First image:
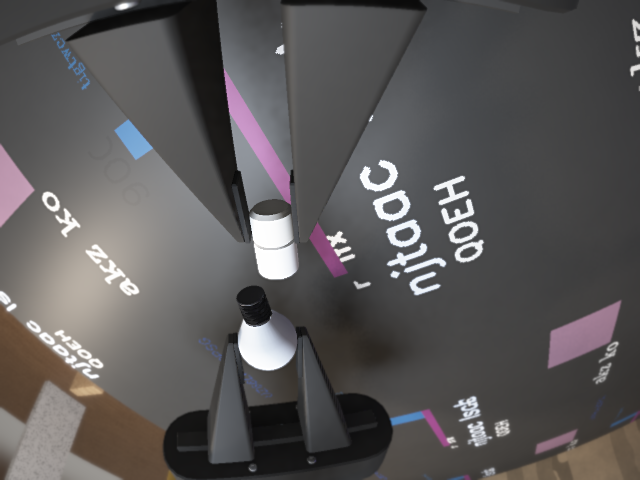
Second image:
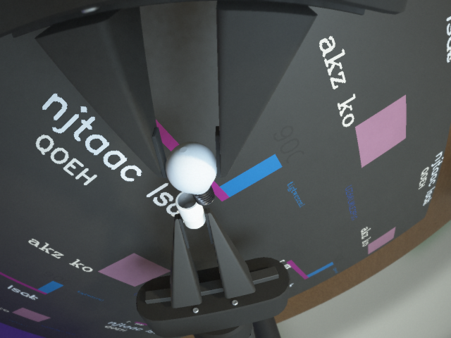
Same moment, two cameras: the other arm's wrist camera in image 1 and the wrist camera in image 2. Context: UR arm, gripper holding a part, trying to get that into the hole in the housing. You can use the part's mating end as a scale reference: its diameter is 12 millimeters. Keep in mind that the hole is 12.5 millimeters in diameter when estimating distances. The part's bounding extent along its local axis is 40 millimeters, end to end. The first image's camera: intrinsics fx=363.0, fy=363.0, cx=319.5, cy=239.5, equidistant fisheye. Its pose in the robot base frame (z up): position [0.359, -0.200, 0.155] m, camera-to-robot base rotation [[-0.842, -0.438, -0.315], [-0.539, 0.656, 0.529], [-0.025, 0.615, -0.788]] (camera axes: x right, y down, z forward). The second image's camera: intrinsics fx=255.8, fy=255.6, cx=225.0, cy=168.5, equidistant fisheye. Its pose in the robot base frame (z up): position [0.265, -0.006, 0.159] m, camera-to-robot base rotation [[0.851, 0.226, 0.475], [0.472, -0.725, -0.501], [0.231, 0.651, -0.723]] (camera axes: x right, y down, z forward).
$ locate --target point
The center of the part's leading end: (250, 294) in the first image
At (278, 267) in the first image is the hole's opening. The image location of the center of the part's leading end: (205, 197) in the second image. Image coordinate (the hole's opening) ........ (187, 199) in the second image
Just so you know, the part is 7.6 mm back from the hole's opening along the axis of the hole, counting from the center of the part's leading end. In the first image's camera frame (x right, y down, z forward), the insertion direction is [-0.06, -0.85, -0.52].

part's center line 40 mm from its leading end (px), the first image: (274, 357)
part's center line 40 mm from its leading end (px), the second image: (183, 150)
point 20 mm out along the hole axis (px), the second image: (179, 180)
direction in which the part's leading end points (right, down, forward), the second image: [0.20, 0.64, 0.74]
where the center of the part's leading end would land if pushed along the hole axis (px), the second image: (207, 204)
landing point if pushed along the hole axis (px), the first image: (246, 279)
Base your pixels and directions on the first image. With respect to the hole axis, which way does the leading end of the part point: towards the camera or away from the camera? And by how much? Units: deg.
towards, 0.5°
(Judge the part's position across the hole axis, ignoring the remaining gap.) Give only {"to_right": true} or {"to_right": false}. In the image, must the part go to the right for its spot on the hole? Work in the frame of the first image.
{"to_right": true}
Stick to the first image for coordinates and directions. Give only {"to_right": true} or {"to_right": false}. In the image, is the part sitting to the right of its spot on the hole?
{"to_right": false}
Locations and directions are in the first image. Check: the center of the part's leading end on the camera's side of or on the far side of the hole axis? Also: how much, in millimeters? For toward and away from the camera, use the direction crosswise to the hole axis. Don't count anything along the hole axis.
camera's side, 4 mm
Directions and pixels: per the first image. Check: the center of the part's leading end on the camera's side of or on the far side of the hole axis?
camera's side
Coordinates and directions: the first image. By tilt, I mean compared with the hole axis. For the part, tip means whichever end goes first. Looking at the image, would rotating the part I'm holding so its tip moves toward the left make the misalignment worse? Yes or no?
Yes
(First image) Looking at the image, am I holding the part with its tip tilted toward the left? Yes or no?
Yes
